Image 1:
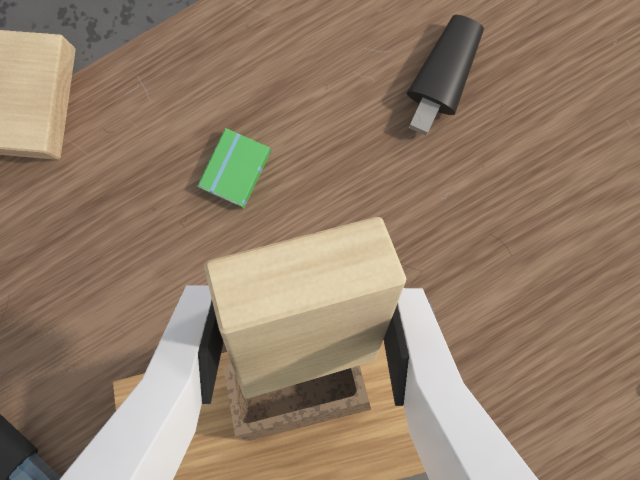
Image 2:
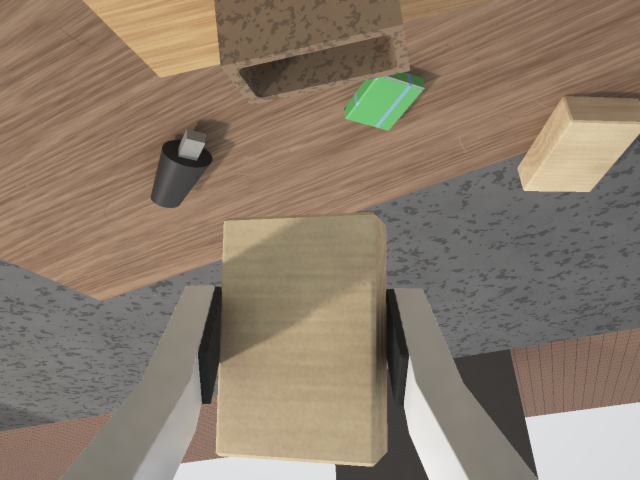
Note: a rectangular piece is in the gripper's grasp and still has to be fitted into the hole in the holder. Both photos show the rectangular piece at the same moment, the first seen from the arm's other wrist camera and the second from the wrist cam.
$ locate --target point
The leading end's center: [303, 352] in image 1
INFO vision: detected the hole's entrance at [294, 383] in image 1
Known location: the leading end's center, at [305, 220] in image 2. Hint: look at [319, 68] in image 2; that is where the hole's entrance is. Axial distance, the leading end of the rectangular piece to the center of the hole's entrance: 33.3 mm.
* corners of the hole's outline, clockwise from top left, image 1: [233, 372], [344, 344], [357, 394], [242, 424]
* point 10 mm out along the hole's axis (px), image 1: [289, 377]
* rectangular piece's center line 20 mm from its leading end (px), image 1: [304, 324]
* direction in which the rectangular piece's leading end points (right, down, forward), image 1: [-0.03, 0.45, 0.89]
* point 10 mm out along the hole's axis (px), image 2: [325, 110]
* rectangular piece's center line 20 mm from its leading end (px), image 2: [304, 317]
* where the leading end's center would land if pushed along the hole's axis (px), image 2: [287, 75]
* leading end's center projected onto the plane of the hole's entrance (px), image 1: [319, 377]
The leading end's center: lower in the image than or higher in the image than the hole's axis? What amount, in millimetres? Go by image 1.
2 mm higher
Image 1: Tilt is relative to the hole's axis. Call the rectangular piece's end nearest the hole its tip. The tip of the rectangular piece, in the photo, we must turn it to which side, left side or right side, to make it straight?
right
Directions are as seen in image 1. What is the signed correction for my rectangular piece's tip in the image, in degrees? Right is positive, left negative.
8°
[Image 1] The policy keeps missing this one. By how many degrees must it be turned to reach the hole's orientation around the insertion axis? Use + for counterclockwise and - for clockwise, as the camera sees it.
-4°
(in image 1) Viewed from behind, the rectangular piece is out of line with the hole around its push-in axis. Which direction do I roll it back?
Clockwise
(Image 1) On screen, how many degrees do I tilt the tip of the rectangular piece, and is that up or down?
5°, up
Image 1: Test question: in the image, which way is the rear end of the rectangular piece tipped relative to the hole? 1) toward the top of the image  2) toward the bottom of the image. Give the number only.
1
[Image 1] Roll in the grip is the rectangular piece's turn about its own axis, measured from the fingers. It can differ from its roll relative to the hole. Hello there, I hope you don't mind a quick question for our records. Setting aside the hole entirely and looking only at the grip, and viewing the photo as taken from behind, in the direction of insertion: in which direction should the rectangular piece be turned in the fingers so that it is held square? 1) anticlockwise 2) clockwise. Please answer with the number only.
2
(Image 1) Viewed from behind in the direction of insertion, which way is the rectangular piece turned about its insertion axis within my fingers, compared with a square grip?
Anticlockwise
